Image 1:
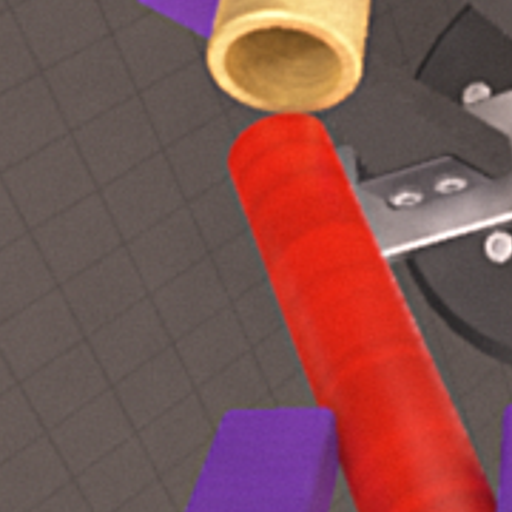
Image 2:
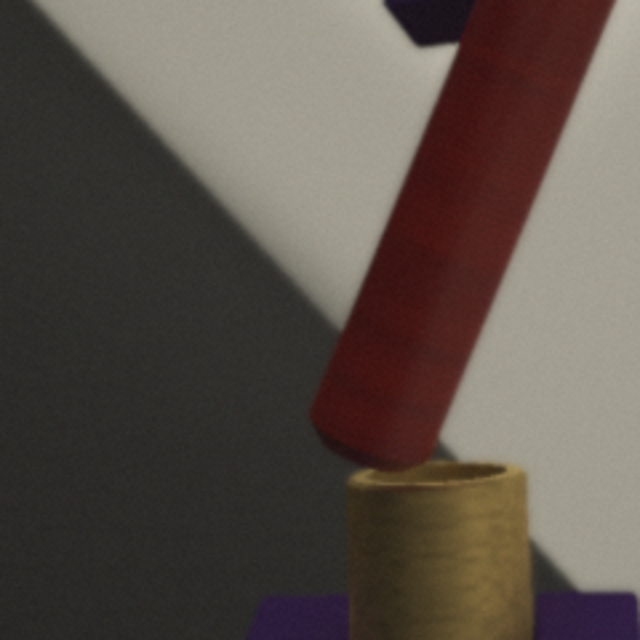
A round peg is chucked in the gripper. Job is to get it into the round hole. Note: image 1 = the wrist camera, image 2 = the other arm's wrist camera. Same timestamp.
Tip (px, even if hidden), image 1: (274, 141)
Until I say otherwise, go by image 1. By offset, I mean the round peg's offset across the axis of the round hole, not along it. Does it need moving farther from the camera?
No.
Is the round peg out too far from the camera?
Yes
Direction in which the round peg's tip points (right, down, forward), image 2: [-0.38, 0.93, 0.01]
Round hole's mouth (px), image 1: (283, 66)
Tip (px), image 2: (362, 452)
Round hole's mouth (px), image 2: (437, 472)
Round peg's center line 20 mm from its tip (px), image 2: (453, 228)
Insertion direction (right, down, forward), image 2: [0.04, 0.99, -0.11]
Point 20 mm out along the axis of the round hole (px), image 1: (253, 225)
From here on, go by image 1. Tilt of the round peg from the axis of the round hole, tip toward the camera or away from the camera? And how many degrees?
11° away
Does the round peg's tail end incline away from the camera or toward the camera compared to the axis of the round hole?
Toward
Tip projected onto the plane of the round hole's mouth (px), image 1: (278, 121)
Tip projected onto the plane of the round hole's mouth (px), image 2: (363, 487)
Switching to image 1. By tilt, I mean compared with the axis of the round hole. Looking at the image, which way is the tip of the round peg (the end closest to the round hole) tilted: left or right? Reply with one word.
left
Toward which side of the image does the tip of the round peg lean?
Left
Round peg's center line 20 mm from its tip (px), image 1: (331, 277)
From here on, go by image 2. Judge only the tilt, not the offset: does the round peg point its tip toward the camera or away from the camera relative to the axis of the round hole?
Away
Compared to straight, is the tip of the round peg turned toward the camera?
No
